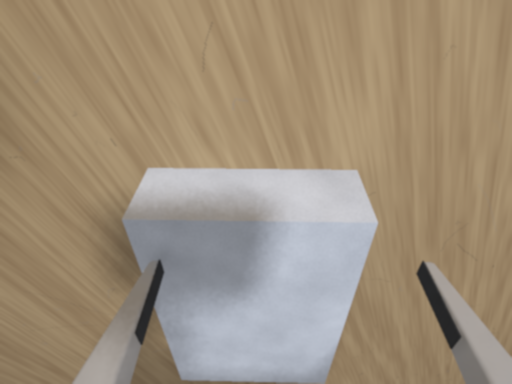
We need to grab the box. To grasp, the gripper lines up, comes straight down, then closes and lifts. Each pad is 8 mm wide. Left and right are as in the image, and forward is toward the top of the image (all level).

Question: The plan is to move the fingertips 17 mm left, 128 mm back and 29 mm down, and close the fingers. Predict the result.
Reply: It's held firmly, and lifts cleanly.
